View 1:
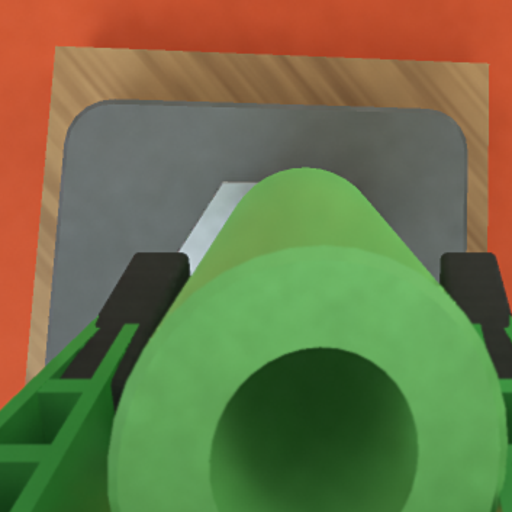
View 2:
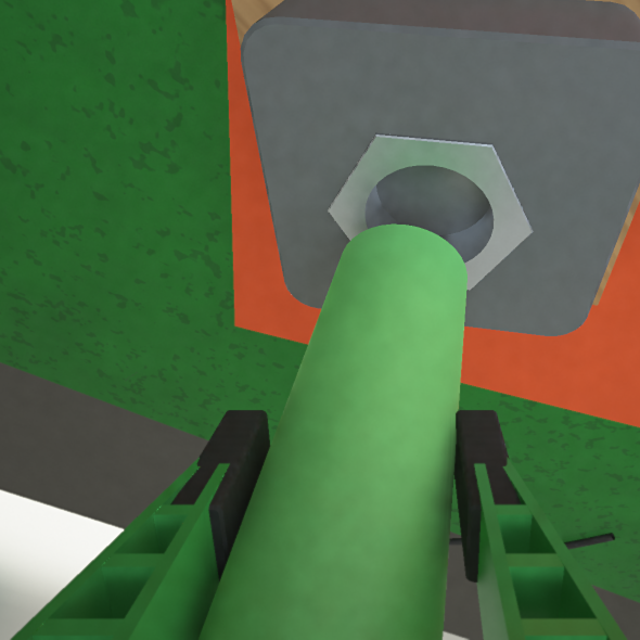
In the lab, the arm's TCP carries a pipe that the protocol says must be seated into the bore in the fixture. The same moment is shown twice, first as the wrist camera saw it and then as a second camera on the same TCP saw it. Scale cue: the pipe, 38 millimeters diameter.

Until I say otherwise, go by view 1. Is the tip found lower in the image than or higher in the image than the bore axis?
higher

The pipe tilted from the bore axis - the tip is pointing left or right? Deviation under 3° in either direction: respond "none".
none

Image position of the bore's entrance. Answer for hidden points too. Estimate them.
[277, 289]

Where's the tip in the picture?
[303, 247]

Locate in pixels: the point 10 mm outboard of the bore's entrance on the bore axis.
[276, 300]

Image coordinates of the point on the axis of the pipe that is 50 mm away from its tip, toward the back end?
[306, 307]

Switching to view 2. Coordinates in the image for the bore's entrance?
[428, 221]

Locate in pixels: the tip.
[403, 275]

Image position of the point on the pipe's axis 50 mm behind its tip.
[369, 431]

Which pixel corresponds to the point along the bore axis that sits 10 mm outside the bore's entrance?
[424, 243]

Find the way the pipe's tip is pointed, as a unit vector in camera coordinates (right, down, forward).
[0.13, -0.64, 0.76]

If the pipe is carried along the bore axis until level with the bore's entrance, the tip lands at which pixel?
[408, 251]

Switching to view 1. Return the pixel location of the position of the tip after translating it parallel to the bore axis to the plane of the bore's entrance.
[302, 239]
